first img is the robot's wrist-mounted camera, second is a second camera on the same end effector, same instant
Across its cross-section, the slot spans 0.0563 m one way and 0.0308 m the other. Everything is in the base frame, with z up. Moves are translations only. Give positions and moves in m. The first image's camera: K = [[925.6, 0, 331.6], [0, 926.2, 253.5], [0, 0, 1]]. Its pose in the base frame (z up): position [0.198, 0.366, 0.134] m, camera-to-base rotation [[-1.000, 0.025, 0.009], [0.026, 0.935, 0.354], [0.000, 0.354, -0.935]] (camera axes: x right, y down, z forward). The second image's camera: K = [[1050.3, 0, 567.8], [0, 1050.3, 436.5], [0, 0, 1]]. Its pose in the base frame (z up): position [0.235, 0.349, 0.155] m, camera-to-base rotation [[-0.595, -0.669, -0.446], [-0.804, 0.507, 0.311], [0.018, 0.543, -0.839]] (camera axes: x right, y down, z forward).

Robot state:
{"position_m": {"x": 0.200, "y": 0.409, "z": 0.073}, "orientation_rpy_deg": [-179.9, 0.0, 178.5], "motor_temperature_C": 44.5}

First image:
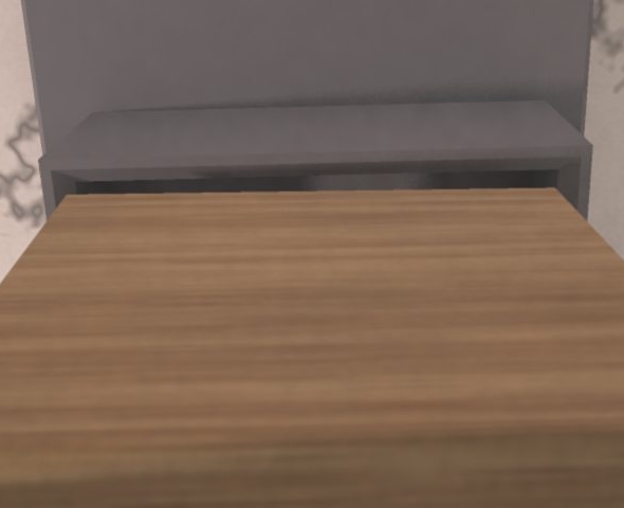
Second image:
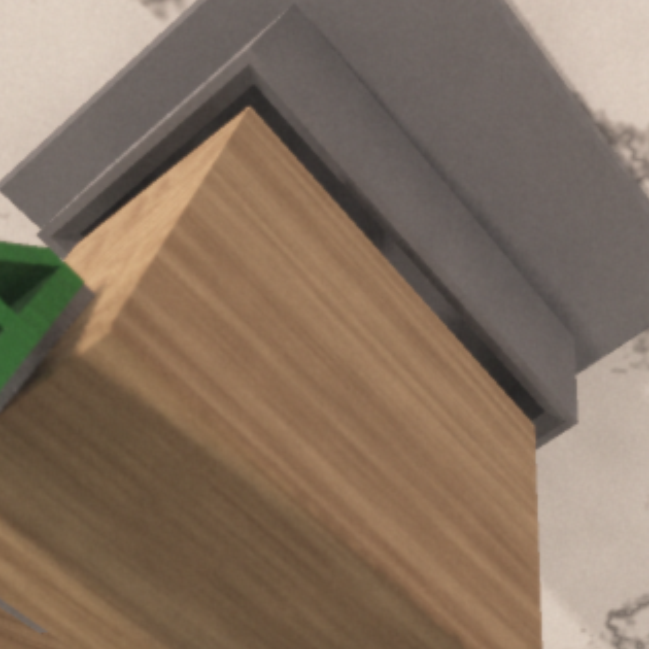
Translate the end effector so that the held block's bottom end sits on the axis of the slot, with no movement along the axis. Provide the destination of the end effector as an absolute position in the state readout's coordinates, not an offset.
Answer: {"x": 0.199, "y": 0.410, "z": 0.073}
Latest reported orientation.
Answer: [-179.9, 0.0, 178.5]
